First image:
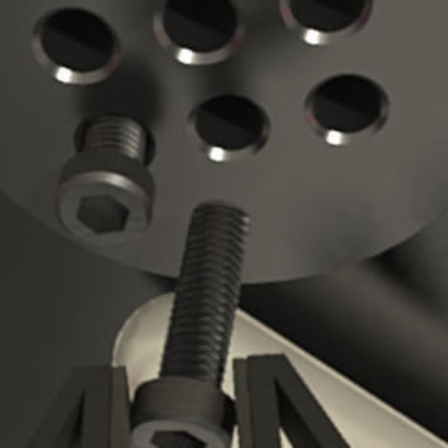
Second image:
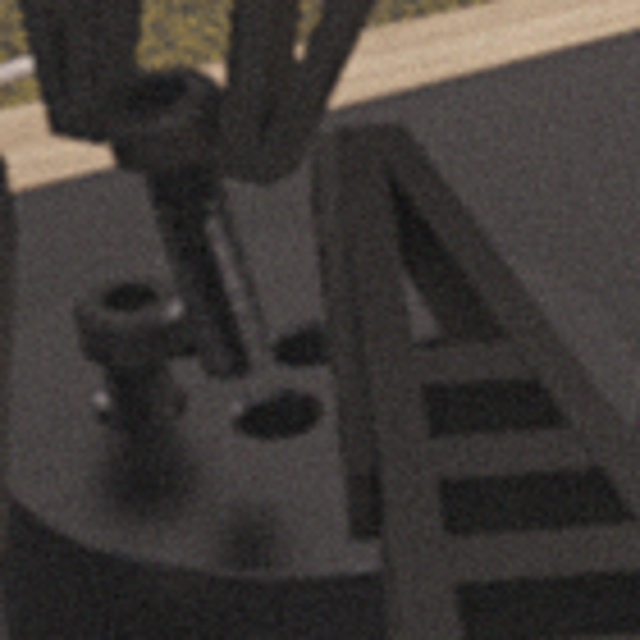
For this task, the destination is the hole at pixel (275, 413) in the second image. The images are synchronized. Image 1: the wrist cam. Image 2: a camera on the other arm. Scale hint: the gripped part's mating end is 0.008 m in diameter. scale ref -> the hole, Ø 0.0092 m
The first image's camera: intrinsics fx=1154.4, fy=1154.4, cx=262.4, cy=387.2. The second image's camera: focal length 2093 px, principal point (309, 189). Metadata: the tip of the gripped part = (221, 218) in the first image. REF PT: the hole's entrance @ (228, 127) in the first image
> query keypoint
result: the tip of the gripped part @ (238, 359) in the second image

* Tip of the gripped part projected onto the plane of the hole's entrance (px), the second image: (245, 442)
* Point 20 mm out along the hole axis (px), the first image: (220, 234)
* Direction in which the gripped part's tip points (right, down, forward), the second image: [0.22, 0.83, 0.51]
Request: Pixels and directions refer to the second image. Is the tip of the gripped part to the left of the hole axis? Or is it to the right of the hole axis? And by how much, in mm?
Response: Left, 3.6 mm
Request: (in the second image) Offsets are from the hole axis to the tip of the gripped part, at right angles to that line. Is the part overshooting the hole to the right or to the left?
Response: left
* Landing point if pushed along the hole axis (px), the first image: (225, 166)
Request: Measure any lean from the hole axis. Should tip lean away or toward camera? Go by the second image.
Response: toward
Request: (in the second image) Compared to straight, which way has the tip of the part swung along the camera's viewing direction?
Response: Away from the camera
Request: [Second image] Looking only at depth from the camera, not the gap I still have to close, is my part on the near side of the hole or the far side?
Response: It's on the near side.
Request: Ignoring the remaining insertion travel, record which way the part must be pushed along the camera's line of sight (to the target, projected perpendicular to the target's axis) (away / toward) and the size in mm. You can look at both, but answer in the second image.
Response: Away, 5.4 mm
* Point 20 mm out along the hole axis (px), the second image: (262, 251)
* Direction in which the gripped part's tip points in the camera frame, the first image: [0.13, -0.86, 0.49]
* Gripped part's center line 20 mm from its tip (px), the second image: (190, 202)
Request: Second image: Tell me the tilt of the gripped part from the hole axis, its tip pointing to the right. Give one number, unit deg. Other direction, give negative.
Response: 10
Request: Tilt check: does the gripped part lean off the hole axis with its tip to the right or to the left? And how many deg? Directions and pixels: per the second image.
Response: Right, 10°
